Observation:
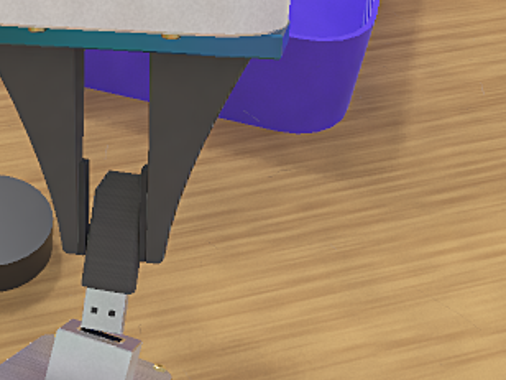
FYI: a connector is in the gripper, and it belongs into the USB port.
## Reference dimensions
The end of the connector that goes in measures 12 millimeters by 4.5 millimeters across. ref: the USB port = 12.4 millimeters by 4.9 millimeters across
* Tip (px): (101, 330)
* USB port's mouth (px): (101, 334)
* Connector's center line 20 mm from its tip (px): (112, 262)
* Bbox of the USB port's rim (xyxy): [79, 326, 123, 342]
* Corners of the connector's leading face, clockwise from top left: (80, 327), (84, 326), (123, 333), (120, 334)
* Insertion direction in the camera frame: [-0.24, 0.95, 0.20]
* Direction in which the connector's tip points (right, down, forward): [-0.15, 0.99, 0.04]
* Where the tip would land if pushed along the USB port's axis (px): (101, 334)
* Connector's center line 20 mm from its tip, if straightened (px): (119, 265)
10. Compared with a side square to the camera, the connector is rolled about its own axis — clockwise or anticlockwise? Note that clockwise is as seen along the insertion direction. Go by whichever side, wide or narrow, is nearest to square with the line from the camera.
Clockwise
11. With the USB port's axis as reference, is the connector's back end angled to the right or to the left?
Left
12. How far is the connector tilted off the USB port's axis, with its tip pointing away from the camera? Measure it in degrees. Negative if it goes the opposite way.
-9
